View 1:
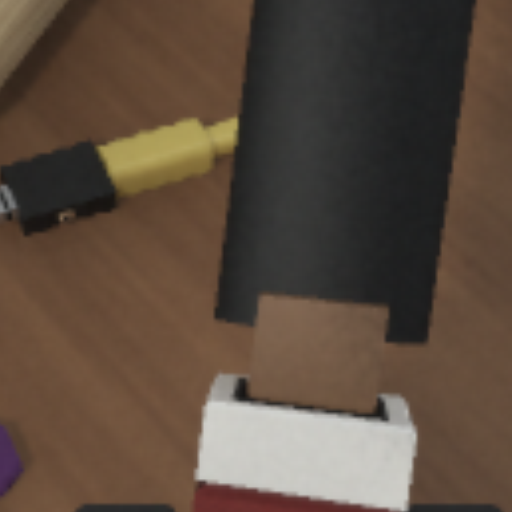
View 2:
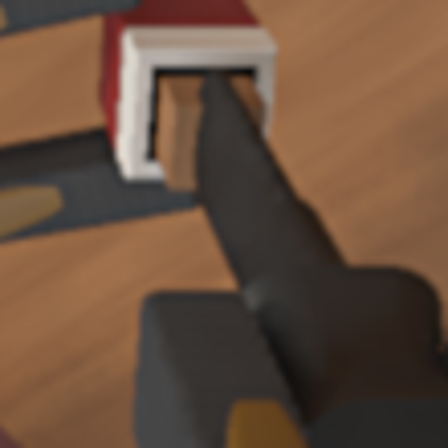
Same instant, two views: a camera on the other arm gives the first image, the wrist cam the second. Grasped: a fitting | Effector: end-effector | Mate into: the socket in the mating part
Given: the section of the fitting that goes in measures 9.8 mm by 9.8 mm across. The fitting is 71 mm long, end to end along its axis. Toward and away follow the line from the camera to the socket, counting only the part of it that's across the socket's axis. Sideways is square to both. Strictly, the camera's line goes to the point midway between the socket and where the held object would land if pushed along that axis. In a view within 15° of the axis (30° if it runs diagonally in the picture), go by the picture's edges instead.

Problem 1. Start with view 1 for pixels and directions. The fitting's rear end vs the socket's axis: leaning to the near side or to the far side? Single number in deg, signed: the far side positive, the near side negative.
0.0
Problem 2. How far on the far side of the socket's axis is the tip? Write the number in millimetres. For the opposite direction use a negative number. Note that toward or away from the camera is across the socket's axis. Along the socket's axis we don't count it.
0.0
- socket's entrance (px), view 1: (309, 398)
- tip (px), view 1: (309, 396)
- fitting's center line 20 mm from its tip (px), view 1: (341, 157)
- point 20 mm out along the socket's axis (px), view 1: (341, 159)
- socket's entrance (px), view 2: (201, 115)
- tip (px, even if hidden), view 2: (201, 115)
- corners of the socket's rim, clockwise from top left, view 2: (154, 69), (255, 68), (246, 159), (148, 160)
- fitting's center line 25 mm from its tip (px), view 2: (254, 218)
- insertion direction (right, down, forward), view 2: [0.00, -0.38, 0.93]
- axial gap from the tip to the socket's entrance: 0.2 mm
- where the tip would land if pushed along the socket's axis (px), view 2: (201, 115)
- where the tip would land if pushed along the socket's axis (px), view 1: (309, 398)
